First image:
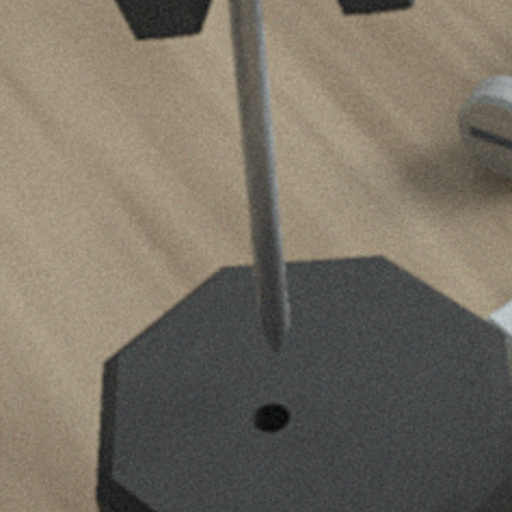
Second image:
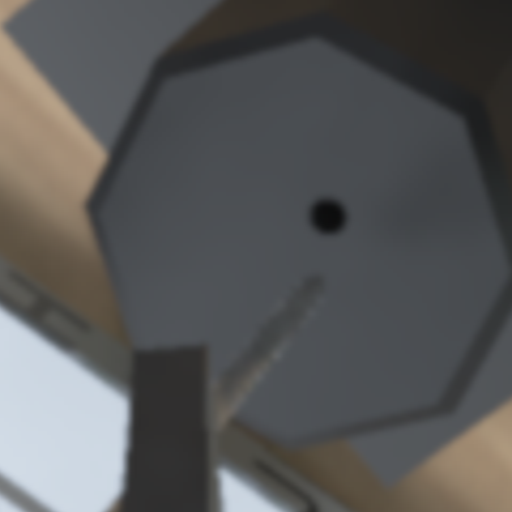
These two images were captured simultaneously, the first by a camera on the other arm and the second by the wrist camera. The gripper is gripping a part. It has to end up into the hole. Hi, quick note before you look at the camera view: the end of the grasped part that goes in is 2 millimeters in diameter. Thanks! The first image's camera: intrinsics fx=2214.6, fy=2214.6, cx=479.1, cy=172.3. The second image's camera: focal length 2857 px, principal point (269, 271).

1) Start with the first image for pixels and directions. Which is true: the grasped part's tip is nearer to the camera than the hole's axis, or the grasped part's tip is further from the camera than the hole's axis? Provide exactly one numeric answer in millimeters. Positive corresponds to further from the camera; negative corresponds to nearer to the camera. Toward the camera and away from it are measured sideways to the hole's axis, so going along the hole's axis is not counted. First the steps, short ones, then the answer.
The first image: leading end at (276, 352), hole at (271, 418)
The second image: leading end at (321, 277), hole at (327, 216)
Let g be the gap along the axis, d the offset away from the first image's camera, and s the offset to the right in the first image
s ≈ 1.0 mm
In the first image it looks 4.2 mm out along the axis: 0.62 g + 0.78 d = 4.2
In the second image it looks 1.9 mm across the axis (right is positive): 0.85 d - 0.52 s = 1.9
Solving: g = 3.2 mm, d = 2.8 mm
Answer: 2.8
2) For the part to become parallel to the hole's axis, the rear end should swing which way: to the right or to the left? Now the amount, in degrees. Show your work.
Leading end at (276, 352)
30 mm back along its center line: (246, 19)
If it were straight, that would be at (228, 16)
The difference has a component of 17.0 px to the right
At about 17.56 px/mm, that's 17.0 / 17.56 = 1.0 mm
Its rear end leans asin(1.0 / 30) = 2° that way, so its leading end points to the left
Answer: 2° left
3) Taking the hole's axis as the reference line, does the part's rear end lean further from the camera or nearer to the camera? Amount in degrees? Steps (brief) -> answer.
Leading end at (276, 352)
30 mm back along its center line: (246, 19)
If it were straight, that would be at (228, 16)
The difference has a component of 5.2 px nearer to the camera
At about 11.52 px/mm, that's 5.2 / 11.52 = 0.5 mm
Its rear end leans asin(0.5 / 30) = 1° that way, so its leading end points further from the camera
Answer: 1° nearer
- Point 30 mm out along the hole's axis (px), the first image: (222, 93)
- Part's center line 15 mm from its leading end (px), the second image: (256, 356)
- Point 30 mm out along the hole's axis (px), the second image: (208, 378)
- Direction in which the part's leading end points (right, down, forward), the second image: [0.27, -0.31, 0.91]
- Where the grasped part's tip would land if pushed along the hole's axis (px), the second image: (331, 261)
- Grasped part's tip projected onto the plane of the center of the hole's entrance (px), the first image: (281, 382)
